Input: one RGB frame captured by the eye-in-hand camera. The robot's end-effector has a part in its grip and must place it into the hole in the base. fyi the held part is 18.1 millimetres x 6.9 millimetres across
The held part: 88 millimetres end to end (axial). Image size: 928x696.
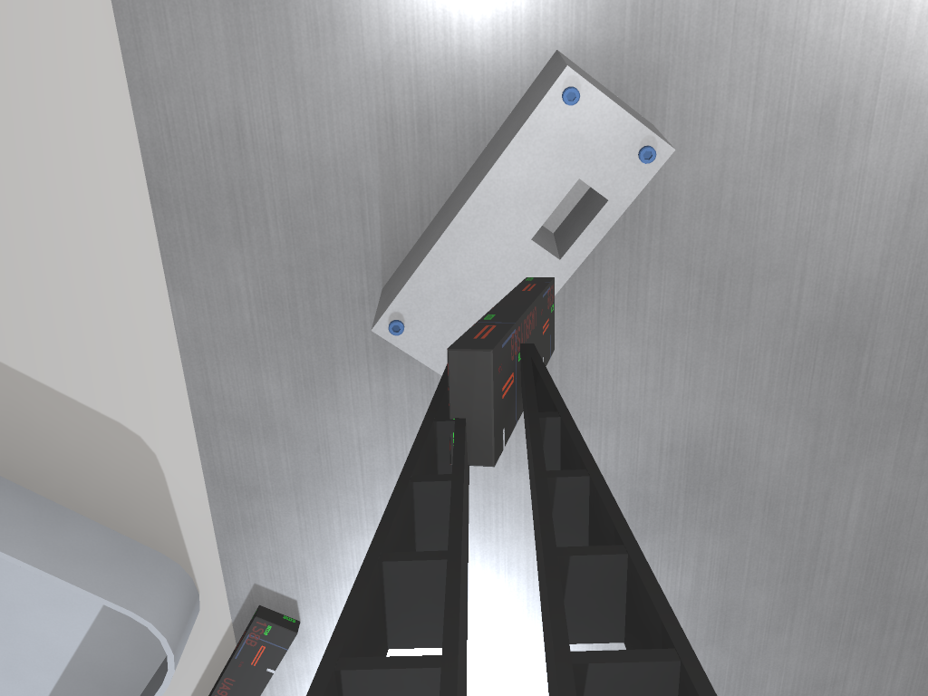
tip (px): (540, 313)
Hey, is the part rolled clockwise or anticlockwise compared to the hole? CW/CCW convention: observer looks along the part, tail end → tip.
anticlockwise
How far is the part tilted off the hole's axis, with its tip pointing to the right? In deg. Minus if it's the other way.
7
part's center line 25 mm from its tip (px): (527, 332)
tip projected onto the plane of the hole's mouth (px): (531, 260)
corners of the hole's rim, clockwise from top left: (579, 178), (608, 200), (560, 260), (531, 239)
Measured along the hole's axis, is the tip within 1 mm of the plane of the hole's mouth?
no
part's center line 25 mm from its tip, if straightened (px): (547, 358)
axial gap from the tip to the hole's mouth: 39 mm
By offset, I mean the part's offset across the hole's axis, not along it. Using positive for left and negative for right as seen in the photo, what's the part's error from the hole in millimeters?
+13 mm
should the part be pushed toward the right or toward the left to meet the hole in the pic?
toward the right
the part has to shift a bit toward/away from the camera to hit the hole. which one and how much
toward, 9 mm
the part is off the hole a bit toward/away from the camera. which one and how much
away, 9 mm
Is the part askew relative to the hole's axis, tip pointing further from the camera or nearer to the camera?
further
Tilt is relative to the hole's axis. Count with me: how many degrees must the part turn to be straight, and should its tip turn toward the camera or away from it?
16 degrees, toward the camera.
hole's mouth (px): (569, 220)
